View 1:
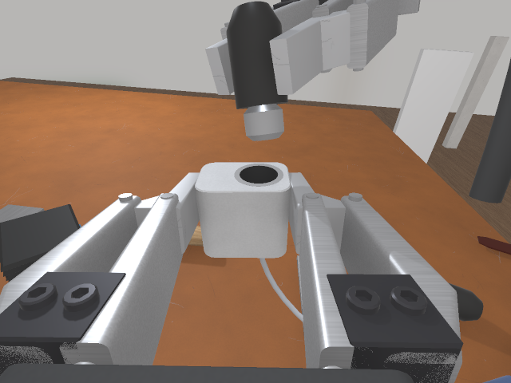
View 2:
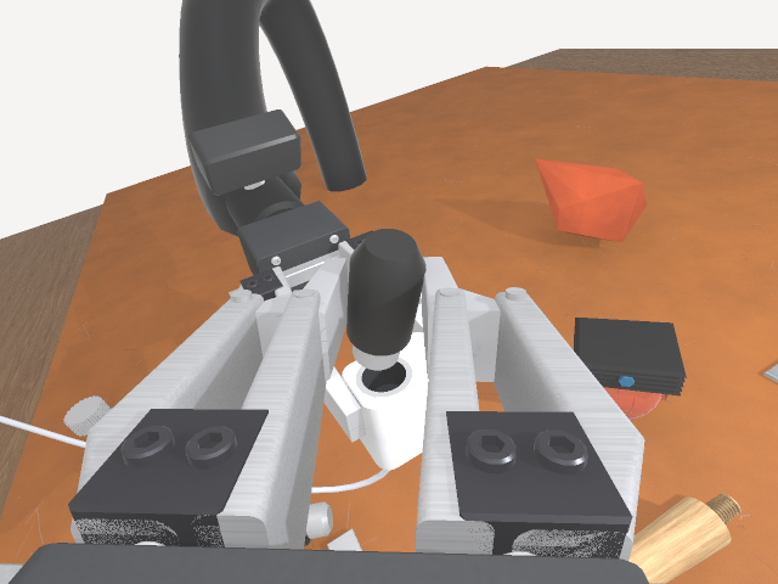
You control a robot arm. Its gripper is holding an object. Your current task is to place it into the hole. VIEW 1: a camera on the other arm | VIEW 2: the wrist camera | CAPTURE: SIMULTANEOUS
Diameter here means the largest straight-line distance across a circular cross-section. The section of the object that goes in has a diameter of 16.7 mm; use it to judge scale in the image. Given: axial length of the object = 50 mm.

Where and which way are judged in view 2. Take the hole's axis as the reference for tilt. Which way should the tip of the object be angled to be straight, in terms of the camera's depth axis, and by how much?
Toward the camera, 13°
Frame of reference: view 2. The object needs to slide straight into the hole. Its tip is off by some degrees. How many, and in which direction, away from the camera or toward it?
13 degrees, away from the camera.
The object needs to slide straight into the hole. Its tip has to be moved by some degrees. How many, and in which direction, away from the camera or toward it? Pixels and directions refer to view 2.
13 degrees, toward the camera.
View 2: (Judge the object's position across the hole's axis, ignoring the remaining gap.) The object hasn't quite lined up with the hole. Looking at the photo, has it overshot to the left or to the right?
It has overshot to the left.
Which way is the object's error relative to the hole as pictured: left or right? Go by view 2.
Left
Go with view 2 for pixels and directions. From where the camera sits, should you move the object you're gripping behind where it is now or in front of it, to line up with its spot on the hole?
Behind
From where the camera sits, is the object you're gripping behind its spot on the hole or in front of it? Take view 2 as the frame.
In front
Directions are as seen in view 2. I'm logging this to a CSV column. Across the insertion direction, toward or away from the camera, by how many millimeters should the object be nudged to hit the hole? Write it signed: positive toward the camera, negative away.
-4.8
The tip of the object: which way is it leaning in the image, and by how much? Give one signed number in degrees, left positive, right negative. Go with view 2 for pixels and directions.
12°
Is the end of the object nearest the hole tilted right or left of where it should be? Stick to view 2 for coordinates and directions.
left
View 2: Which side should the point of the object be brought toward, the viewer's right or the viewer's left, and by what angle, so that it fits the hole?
The viewer's right, 12°
